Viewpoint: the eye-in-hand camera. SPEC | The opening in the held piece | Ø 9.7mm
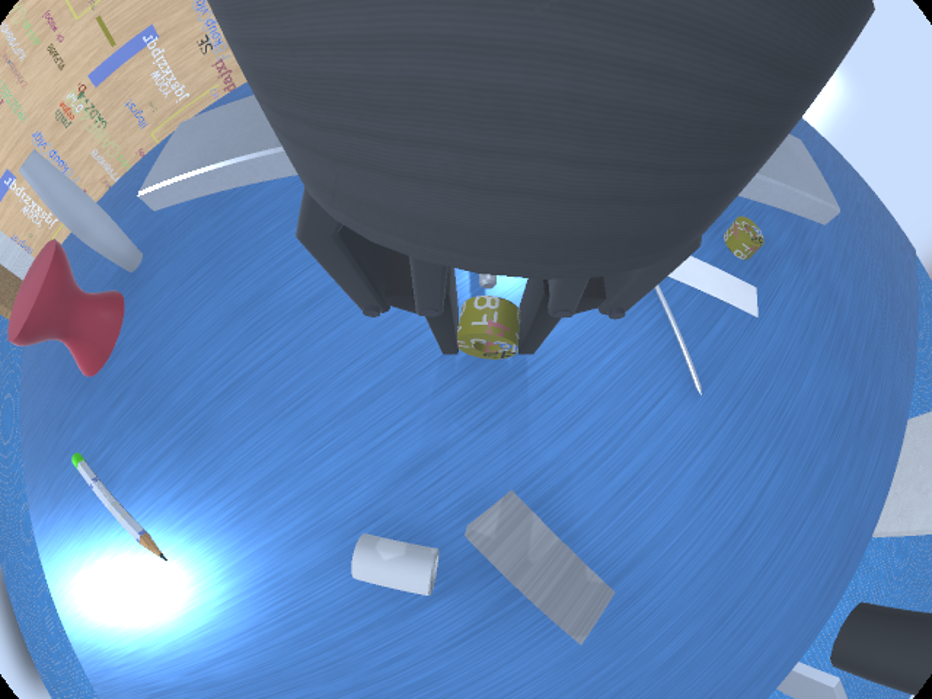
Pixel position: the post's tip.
(488, 286)
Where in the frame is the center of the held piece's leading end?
(491, 311)
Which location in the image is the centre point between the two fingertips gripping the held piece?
(488, 333)
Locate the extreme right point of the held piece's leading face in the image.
(521, 313)
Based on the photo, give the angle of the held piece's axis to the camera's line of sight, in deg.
61
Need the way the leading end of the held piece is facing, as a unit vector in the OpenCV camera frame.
[0.14, -0.91, 0.38]
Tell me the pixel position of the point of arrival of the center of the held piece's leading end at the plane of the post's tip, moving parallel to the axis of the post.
(489, 291)
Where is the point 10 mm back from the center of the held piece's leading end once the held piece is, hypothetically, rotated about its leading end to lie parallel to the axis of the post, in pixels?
(492, 335)
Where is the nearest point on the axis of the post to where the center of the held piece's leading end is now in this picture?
(489, 306)
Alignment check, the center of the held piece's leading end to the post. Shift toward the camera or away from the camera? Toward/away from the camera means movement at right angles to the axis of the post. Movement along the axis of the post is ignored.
toward
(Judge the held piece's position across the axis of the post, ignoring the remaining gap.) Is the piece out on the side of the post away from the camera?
Yes
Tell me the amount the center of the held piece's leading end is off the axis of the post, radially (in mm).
3.6
